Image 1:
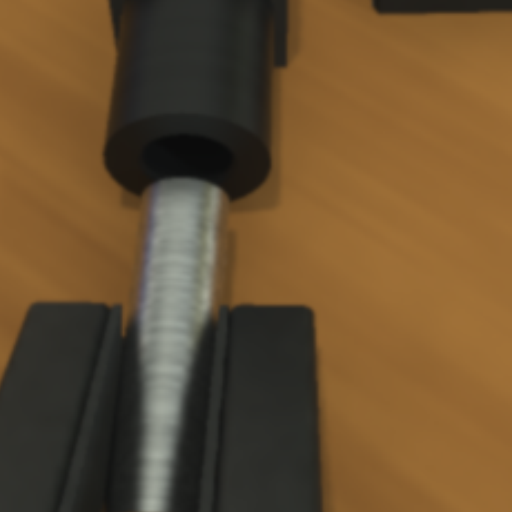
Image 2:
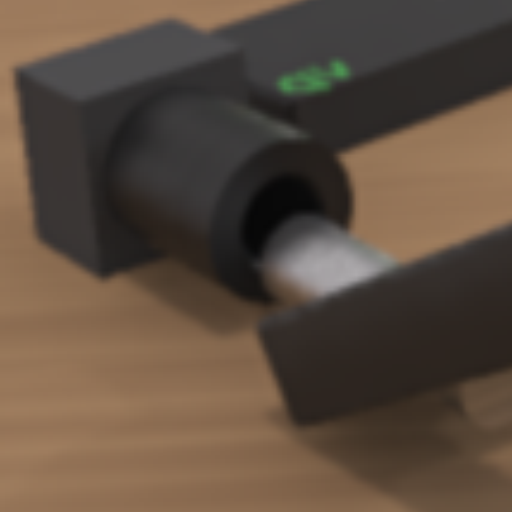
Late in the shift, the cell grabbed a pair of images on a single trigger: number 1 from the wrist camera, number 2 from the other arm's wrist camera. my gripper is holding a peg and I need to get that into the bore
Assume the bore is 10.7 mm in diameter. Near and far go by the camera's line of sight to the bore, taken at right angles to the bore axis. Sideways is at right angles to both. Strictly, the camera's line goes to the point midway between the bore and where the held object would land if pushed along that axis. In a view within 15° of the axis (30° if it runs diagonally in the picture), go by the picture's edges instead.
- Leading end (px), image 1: x=185, y=201
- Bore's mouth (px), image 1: x=187, y=162
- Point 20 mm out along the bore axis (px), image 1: x=175, y=324
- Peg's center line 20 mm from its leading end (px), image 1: x=169, y=369
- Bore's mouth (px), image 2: x=282, y=222
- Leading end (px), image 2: x=300, y=258
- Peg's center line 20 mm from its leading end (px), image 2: x=407, y=322
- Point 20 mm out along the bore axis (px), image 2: x=391, y=279
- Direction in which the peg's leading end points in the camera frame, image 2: [-0.46, -0.27, 0.85]
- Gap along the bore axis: 3 mm
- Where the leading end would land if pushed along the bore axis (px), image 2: x=284, y=250
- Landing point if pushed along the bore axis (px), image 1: x=187, y=178
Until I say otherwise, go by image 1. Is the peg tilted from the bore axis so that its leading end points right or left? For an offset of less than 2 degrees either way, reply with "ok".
ok
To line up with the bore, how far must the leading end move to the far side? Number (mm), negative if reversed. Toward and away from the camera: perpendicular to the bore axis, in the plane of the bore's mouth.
-3
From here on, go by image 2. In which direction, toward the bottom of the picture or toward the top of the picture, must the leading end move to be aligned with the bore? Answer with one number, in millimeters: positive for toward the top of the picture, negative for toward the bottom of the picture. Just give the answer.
+3
